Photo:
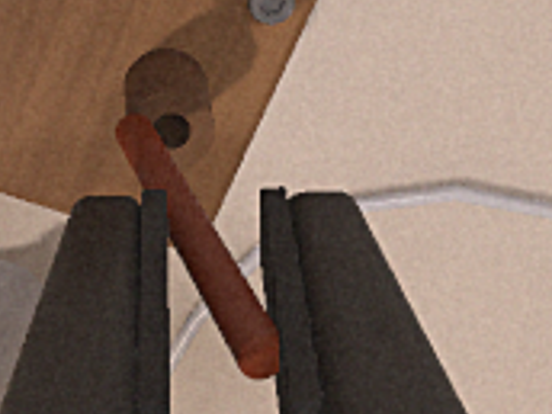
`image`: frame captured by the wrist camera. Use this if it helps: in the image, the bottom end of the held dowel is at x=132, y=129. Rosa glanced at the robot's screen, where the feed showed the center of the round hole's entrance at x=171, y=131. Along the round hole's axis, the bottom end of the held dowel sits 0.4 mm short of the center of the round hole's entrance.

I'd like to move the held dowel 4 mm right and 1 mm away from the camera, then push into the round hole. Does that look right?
No. Tilt the held dowel's rear end 12 degrees left, pivoting on its tip. Then make that move, and guide it straight in.

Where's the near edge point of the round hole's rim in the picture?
x=169, y=113

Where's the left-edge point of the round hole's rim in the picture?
x=151, y=133

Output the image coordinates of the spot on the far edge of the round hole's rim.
x=172, y=149

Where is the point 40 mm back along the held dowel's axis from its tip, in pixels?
x=245, y=327

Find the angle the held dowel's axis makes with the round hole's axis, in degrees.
12 degrees
